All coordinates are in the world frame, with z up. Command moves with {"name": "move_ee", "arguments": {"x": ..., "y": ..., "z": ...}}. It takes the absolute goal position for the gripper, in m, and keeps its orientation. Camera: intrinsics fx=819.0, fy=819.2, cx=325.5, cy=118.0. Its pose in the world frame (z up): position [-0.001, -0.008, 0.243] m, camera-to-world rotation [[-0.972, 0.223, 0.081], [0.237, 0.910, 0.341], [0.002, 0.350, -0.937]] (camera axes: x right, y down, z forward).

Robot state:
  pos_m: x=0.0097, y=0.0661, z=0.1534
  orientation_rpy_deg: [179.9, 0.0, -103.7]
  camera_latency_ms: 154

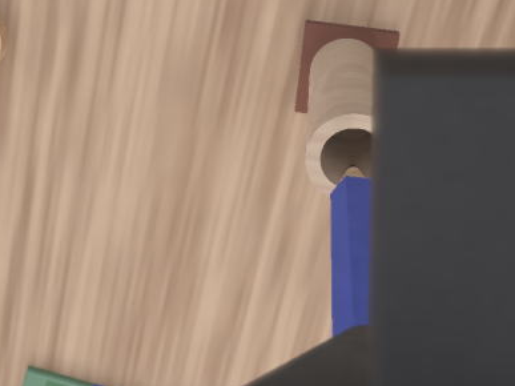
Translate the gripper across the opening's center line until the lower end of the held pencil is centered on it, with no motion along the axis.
{"name": "move_ee", "arguments": {"x": 0.0095, "y": 0.0668, "z": 0.1534}}

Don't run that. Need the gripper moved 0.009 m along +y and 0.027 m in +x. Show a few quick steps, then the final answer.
Now at x=0.0097, y=0.0661, z=0.1534
Move by x=0.0270, y=0.0090, z=0.0000
x: 0.0097 + 0.0270 = 0.0367
y: 0.0661 + 0.0090 = 0.0751
z: 0.1534 + 0.0000 = 0.1534
So: {"name": "move_ee", "arguments": {"x": 0.0367, "y": 0.0751, "z": 0.1534}}
